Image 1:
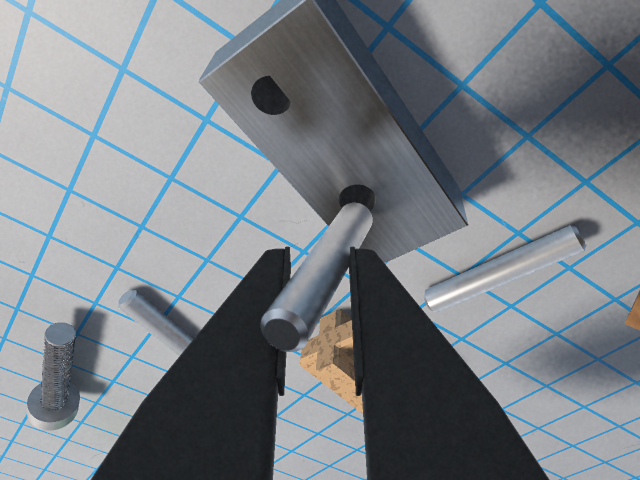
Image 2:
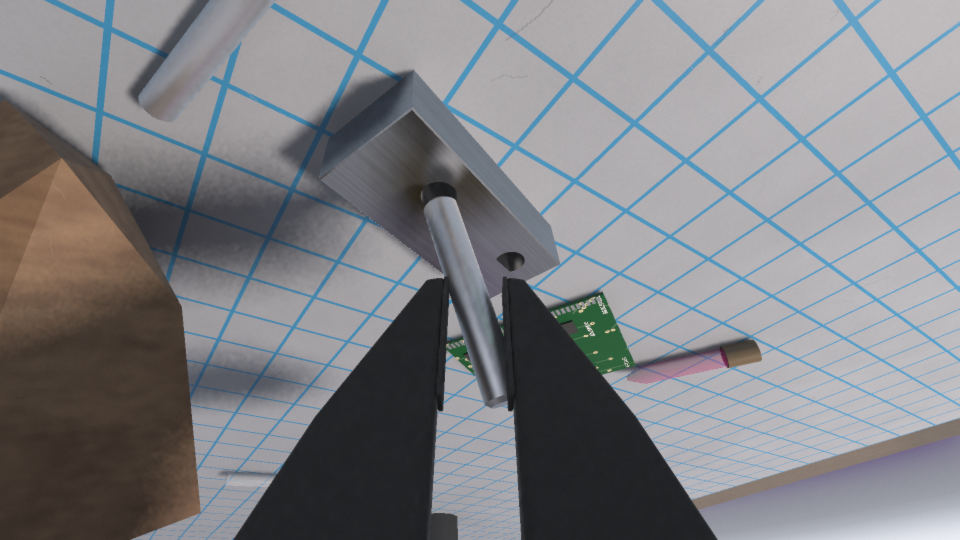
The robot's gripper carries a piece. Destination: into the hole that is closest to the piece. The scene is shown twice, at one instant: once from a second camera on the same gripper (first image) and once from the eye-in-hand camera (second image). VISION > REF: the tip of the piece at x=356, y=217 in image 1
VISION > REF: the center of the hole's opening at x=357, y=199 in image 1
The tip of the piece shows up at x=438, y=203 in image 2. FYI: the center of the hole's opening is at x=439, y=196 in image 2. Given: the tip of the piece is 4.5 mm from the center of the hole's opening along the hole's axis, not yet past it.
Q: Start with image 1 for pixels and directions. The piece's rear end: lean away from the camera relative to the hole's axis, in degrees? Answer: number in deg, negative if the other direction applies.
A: -16
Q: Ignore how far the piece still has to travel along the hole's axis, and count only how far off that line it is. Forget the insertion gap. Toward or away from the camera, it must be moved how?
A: Toward the camera
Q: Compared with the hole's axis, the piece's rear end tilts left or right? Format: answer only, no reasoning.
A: left
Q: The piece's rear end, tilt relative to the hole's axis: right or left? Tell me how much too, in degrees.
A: 13° left
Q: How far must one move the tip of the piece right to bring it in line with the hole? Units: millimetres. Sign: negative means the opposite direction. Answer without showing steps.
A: 0.0
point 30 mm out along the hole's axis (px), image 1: x=355, y=292
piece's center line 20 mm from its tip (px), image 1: x=332, y=254
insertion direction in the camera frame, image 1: [0.07, -0.66, 0.75]
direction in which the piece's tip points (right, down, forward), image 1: [0.30, -0.41, 0.86]
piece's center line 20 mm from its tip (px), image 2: x=463, y=278
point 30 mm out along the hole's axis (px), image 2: x=441, y=294
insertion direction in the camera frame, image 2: [-0.07, -0.76, 0.65]
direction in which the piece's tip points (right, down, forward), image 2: [-0.30, -0.87, 0.40]
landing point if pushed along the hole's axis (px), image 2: x=438, y=191
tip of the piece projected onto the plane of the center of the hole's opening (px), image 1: x=357, y=205
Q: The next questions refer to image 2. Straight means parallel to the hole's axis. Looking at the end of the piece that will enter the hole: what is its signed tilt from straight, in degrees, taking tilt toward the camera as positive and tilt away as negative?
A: 15°
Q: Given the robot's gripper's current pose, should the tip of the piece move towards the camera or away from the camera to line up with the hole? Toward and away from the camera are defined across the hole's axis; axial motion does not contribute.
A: away
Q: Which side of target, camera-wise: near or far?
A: Near.
